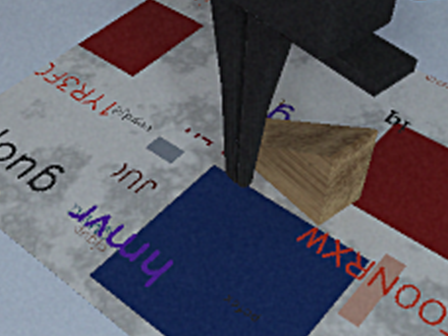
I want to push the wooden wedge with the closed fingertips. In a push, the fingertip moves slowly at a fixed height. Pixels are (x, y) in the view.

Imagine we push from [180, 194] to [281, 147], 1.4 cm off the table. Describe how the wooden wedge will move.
It slides, and turns clockwise by about 20° (seen from above).
